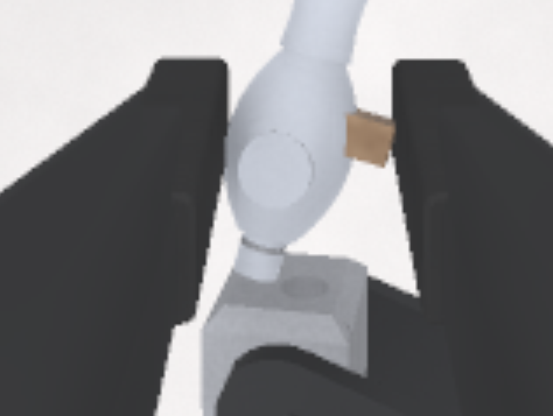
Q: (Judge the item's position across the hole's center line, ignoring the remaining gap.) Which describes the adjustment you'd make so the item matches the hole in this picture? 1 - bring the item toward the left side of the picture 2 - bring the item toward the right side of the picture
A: 2

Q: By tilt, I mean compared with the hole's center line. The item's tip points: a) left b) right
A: a

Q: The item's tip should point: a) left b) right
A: b

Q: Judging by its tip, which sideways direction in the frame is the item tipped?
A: Left

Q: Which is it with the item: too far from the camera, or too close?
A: Too close to the camera, 3.8 mm.

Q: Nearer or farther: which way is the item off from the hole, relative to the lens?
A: Nearer

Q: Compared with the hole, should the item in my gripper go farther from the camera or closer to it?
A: It should go farther from the camera.

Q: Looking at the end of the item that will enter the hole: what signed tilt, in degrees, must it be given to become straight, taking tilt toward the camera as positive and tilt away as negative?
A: -12°

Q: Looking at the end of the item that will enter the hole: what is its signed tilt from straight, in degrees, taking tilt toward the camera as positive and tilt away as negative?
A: 12°

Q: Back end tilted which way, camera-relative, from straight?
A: Away from the camera.
